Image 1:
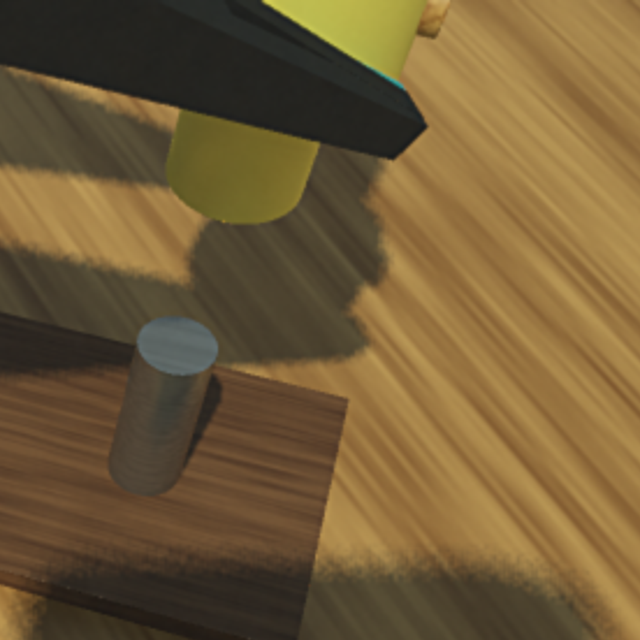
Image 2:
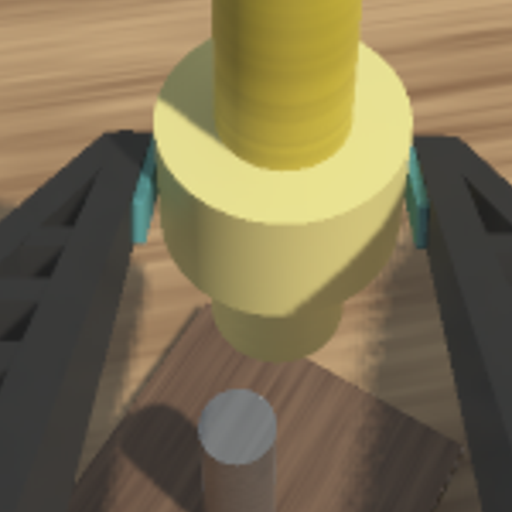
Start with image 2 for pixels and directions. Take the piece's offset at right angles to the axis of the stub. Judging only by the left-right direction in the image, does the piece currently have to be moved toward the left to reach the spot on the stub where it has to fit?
Yes
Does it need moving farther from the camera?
Yes.
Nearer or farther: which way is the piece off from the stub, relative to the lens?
Nearer
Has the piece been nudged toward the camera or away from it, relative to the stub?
Toward it
